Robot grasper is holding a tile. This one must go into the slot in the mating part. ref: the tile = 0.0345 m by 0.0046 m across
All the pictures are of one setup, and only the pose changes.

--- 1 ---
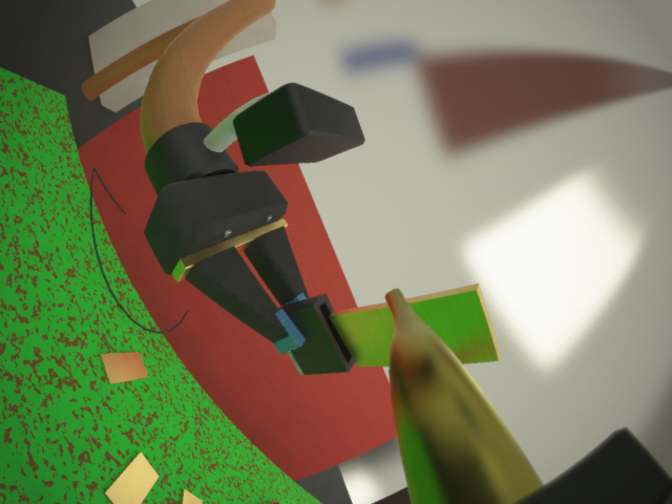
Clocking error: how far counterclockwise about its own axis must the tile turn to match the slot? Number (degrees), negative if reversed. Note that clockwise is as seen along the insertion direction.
-3
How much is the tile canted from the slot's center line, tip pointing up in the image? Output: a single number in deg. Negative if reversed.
4
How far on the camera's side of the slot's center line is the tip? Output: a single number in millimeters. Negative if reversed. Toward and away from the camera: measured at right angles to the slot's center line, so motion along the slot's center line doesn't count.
-3
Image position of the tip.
[345, 339]
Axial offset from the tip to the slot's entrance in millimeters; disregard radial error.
3 mm

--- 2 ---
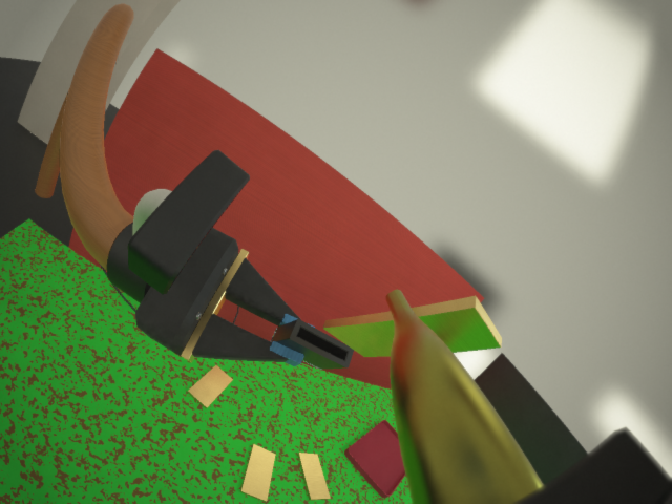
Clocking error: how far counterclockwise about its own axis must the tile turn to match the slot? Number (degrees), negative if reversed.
1
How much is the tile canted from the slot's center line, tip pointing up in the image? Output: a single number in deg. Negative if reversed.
6
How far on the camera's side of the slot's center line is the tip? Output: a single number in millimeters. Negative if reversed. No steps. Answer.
0
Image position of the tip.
[345, 339]
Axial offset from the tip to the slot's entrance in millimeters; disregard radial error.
24 mm

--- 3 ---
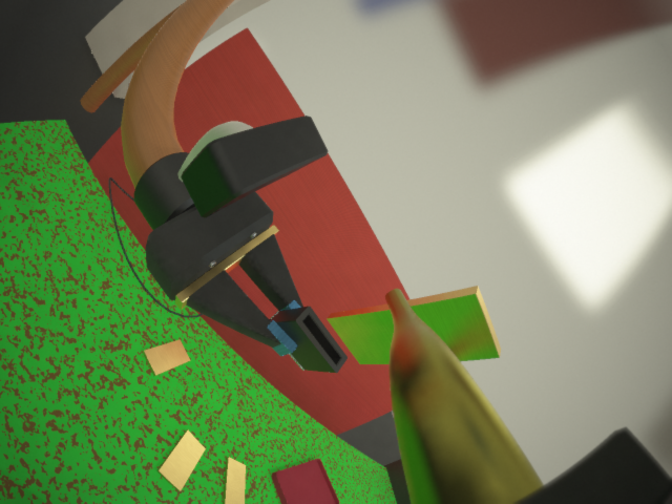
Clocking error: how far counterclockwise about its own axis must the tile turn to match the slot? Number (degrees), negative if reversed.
0
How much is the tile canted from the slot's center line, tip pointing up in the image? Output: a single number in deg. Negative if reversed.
0
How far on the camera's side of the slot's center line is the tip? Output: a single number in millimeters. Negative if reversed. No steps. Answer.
0
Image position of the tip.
[345, 339]
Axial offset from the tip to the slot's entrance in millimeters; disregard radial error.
19 mm

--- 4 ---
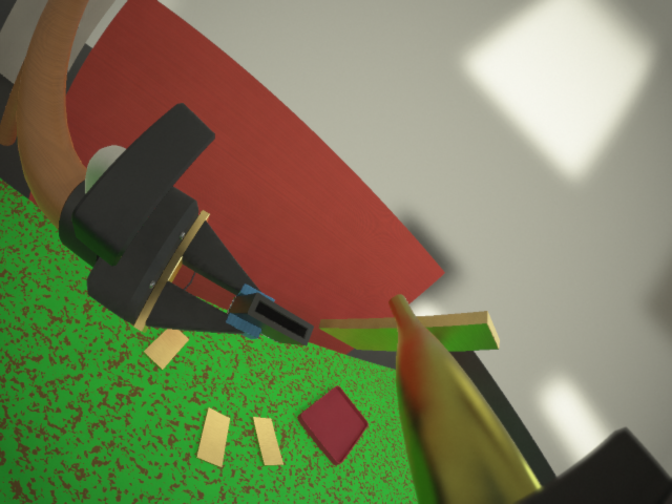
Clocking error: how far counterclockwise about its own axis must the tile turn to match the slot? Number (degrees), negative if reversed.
-3
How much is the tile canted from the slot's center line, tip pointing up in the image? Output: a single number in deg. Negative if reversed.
1
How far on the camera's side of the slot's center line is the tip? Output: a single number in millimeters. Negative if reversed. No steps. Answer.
-17
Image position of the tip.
[340, 335]
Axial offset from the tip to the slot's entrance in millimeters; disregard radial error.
30 mm

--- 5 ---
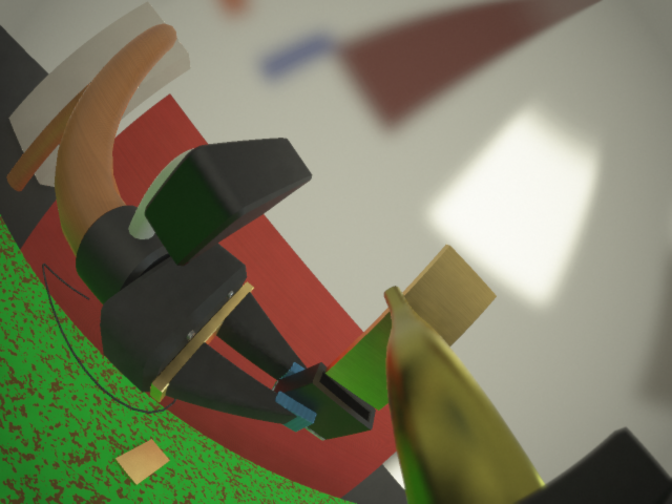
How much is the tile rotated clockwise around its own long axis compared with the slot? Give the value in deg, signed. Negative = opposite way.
3
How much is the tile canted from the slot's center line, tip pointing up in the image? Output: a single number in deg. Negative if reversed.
-20
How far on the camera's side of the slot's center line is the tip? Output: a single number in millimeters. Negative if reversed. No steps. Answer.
0
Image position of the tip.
[352, 390]
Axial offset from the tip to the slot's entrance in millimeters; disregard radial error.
4 mm
